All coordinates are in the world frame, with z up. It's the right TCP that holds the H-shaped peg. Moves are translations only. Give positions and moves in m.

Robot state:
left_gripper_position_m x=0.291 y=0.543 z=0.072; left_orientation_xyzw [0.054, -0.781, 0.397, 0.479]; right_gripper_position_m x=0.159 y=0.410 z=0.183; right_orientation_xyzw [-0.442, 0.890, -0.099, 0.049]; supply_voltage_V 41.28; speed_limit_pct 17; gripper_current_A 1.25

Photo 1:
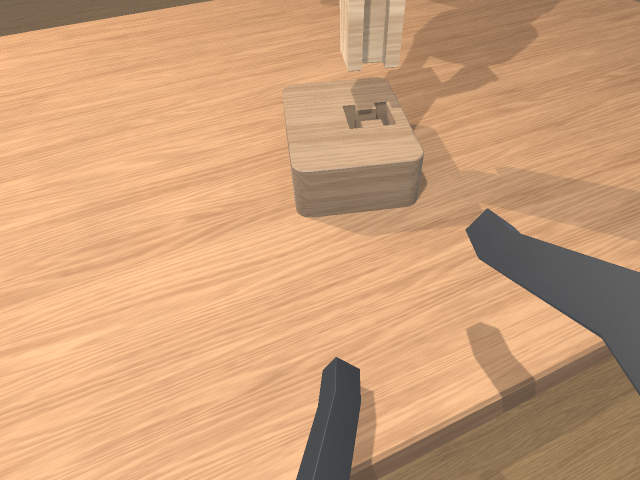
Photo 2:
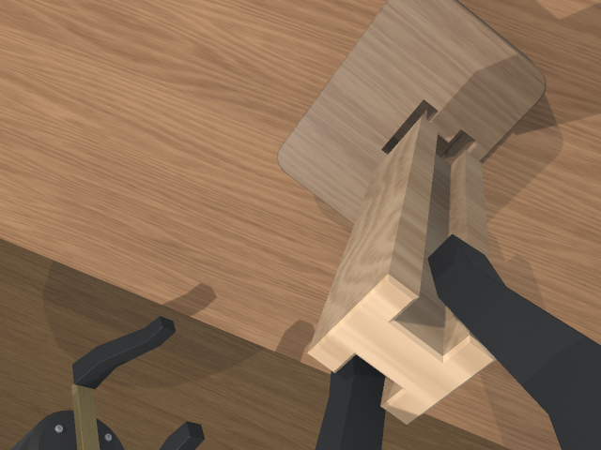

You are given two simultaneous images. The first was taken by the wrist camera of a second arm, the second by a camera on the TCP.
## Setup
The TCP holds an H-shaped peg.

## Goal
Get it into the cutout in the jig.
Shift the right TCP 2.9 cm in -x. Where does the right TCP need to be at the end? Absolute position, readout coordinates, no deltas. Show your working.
Now at x=0.159 y=0.410 z=0.183
Move by x=-0.029 y=0.000 z=0.000
x: 0.159 - 0.029 = 0.130
y: 0.410 + 0.000 = 0.410
z: 0.183 + 0.000 = 0.183
Answer: x=0.130 y=0.410 z=0.183

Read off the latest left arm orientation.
[0.054, -0.781, 0.397, 0.479]
